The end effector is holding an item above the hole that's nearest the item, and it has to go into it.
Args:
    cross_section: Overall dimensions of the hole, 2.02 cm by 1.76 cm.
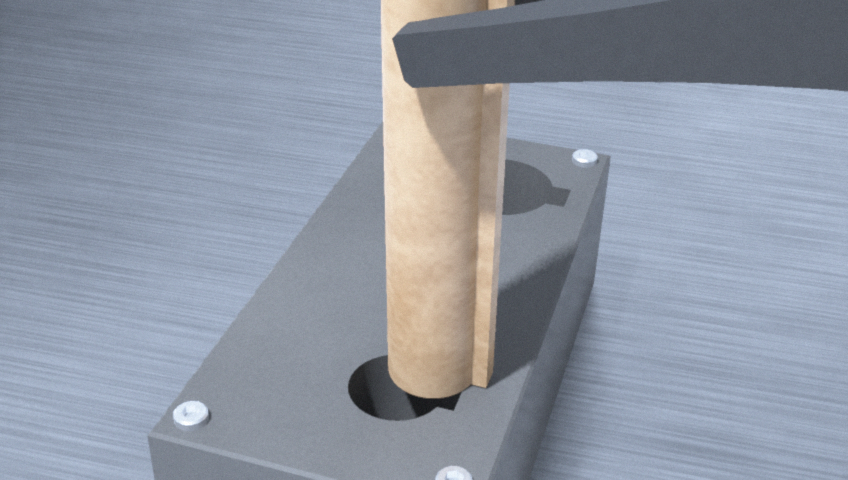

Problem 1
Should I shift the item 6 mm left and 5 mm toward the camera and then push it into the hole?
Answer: Not yet. Swing the item's top 3 degrees away from the camera, pivoting on its tip. Then make that move, and guide it straight in.
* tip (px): (432, 366)
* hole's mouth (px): (397, 386)
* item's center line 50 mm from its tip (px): (436, 131)
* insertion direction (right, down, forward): [-0.02, 0.82, 0.57]
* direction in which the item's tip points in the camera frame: [0.00, 0.79, 0.61]
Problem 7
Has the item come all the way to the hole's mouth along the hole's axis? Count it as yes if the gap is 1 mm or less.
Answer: yes
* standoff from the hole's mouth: 1 mm
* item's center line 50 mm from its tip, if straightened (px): (441, 123)
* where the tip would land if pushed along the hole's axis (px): (432, 368)
